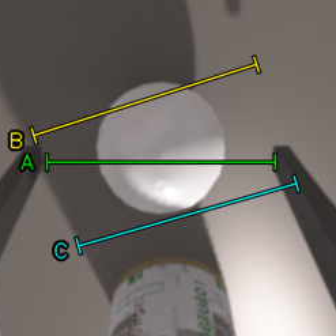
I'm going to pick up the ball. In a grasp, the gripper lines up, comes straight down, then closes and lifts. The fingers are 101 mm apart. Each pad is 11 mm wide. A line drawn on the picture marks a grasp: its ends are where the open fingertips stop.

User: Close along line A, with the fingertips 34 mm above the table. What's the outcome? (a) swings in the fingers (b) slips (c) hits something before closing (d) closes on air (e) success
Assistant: e
